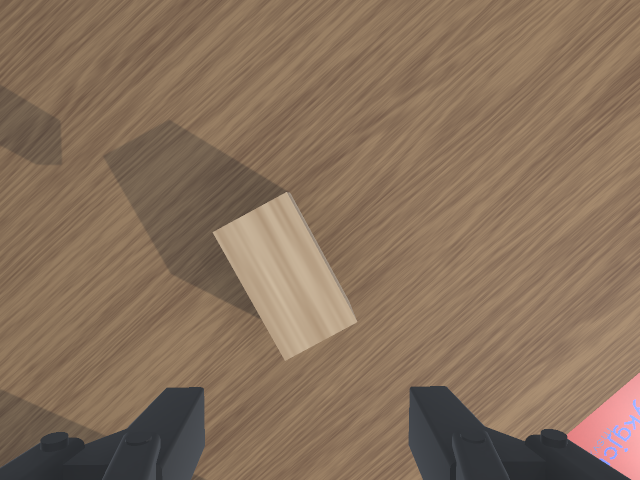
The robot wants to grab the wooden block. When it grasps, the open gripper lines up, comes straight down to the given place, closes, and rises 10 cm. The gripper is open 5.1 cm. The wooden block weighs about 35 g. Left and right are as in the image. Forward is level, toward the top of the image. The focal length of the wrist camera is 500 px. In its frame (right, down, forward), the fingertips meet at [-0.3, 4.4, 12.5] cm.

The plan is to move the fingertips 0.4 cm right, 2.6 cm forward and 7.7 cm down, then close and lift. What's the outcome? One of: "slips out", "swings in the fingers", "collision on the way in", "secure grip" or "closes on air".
collision on the way in

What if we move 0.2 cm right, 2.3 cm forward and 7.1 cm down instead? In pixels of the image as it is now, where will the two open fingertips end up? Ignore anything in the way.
[247, 278] and [379, 278]

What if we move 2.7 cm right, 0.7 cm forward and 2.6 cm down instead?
[311, 356] and [479, 355]

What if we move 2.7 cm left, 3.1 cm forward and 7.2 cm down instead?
[170, 257] and [302, 257]

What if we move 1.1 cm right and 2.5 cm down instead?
[260, 380] and [430, 380]

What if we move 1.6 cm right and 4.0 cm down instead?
[278, 364] and [432, 363]

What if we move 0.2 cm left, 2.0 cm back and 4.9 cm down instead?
[229, 413] and [375, 412]
